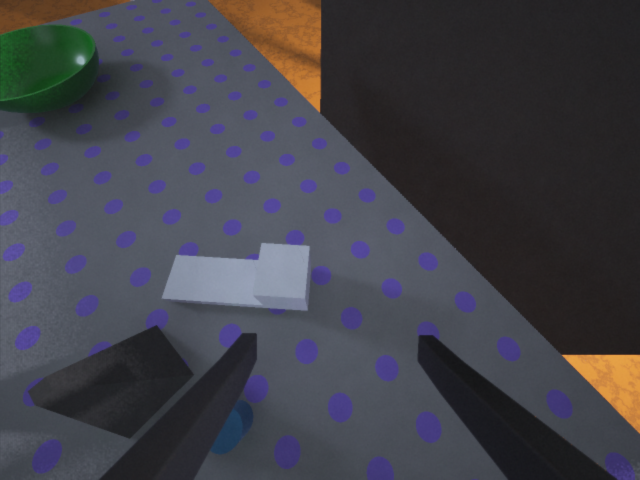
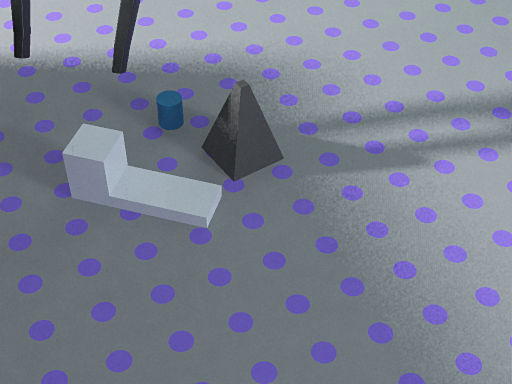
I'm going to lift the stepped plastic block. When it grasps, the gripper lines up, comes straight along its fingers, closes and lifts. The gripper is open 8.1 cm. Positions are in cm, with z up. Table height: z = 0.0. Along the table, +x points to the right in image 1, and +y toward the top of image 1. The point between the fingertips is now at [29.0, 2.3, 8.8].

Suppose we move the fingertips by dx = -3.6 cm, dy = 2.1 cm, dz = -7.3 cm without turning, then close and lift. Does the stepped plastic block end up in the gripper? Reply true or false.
false

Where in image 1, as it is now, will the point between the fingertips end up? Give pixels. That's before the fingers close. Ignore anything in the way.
[285, 321]

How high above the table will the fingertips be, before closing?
1.5 cm
